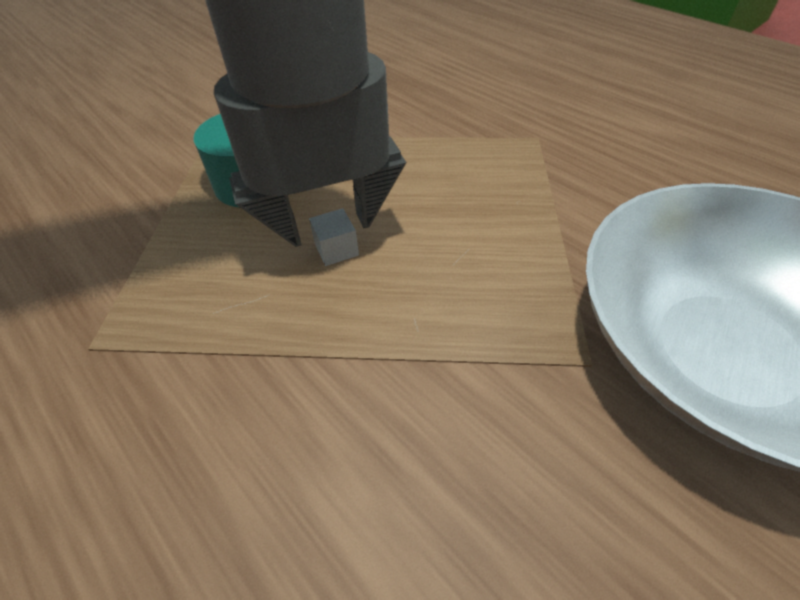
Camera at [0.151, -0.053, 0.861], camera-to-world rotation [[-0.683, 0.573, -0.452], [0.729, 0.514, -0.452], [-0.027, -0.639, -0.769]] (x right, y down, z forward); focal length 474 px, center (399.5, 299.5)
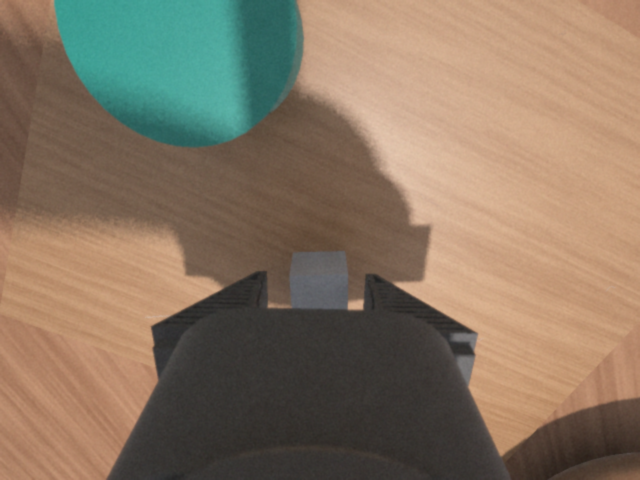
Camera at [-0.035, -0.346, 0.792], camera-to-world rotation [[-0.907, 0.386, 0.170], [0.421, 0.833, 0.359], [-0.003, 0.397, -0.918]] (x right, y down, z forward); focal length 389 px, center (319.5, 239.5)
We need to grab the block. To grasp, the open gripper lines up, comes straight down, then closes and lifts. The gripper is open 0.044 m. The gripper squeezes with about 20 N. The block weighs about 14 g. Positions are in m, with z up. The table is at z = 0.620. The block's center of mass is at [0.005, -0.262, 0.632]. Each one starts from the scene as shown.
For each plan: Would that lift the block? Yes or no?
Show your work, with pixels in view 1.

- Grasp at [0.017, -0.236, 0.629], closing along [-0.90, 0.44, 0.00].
Open fingertips: [315, 276] and [377, 258]
Their height above the table: 0.009 m
Way in: clear.
Between the pads: nothing. They close 0.006 m to the side of it.
Answer: No

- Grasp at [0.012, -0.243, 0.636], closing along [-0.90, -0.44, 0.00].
Open fingertips: [331, 274] and [355, 229]
Their height above the table: 0.016 m
Way in: a finger hits the block at [349, 220].
Answer: No

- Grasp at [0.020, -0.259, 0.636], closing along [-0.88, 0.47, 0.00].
Open fingertips: [288, 254] and [350, 238]
Their height above the table: 0.016 m
Way in: a finger hits the block at [347, 221].
Answer: No
